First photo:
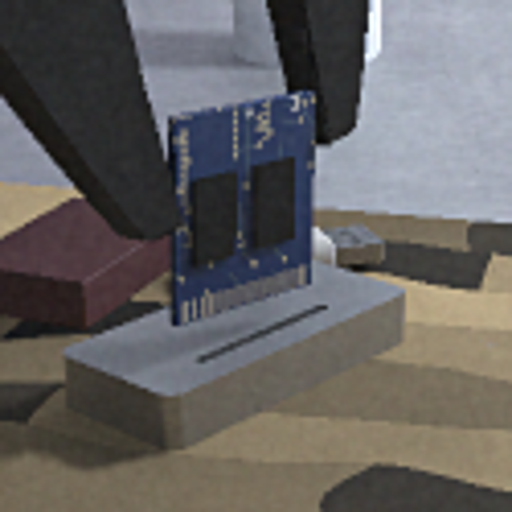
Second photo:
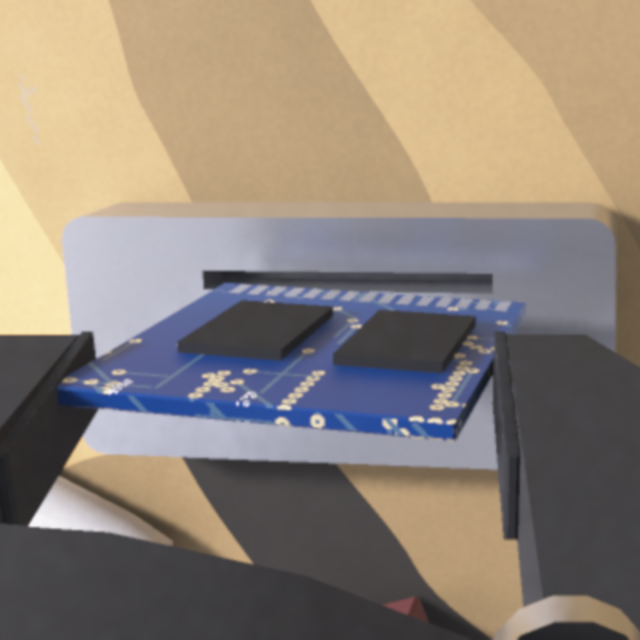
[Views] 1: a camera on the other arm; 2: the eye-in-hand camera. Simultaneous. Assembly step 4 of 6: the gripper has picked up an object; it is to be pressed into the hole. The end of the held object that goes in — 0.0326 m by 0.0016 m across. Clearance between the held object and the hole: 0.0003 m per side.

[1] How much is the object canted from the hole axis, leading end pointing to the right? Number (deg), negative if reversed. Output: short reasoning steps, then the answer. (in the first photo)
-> Leading end at [243, 303]
30 mm back along its center line: [245, 133]
If it were straight, that would be at [239, 135]
The difference has a component of 5.4 px to the right
At about 6.0 px/mm, that's 5.4 / 6.0 = 0.9 mm
Its back end leans asin(0.9 / 30) = 2° that way, so its leading end points to the left
=> -2
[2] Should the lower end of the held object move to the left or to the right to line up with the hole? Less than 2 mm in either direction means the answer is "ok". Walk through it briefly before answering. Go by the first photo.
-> Leading end at [243, 303], hole at [263, 332]
Gap along the axis ≈ 6.9 mm
Pushed straight in, it lands at [244, 340]
Its miss has a component of 19.2 px to the left
Scale that way ≈ 5.64 px/mm
Offset = 19.2 / 5.64 = 3.4 mm
=> right
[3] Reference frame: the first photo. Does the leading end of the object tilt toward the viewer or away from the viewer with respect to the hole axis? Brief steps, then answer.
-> If it were straight, the object would be seen about 68° from end-on
It's seen about 70° from end-on
Its back end leans 70 - 68 = 2° away from the viewer, so its leading end points toward the viewer
=> toward
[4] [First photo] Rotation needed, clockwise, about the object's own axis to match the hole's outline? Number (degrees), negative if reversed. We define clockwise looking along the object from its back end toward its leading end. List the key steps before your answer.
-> Across its leading end, its midline runs from [173, 326] to [308, 283]
Matched to the hole, that would run from [176, 327] to [305, 282]
So it's rolled about 2° clockwise
=> -2
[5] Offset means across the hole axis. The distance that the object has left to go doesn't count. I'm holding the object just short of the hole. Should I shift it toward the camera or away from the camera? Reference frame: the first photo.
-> I should shift it away from the camera.
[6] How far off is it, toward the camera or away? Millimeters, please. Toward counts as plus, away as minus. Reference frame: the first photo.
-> +3.2 mm
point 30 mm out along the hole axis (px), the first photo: [260, 169]
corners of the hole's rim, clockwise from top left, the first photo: [192, 359], [320, 304], [329, 307], [202, 363]
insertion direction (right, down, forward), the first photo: [0.00, 0.91, 0.42]
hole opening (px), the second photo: [344, 281]
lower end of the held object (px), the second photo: [371, 299]
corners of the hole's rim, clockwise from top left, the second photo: [202, 270], [492, 273], [493, 293], [203, 289]
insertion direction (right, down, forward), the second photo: [0.17, -0.22, 0.96]
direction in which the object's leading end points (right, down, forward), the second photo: [0.21, -0.22, 0.95]
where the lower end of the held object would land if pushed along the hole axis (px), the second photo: [385, 284]
